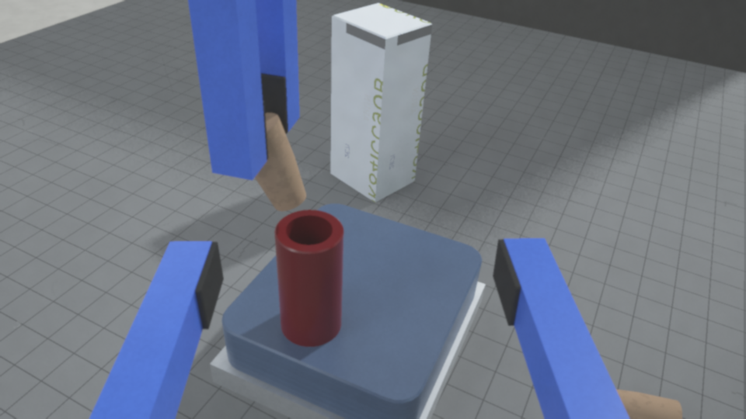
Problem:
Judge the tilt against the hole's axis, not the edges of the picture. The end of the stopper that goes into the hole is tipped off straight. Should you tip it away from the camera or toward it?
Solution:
away
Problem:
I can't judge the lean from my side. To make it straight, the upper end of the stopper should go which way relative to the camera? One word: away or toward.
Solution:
toward
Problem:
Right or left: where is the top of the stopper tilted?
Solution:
left
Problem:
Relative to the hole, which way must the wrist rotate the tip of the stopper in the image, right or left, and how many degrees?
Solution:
Left, 19 degrees
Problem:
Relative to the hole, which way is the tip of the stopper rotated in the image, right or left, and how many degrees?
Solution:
Right, 19 degrees
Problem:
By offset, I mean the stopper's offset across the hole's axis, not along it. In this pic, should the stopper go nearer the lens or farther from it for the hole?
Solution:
Nearer
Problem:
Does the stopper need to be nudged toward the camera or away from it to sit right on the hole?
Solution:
Toward it
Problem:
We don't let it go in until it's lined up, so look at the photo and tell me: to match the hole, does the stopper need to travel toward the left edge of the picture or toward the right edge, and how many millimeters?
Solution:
Toward the right edge, 5.0 mm
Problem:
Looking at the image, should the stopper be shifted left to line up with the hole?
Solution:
No
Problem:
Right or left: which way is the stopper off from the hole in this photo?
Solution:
It's off to the left.
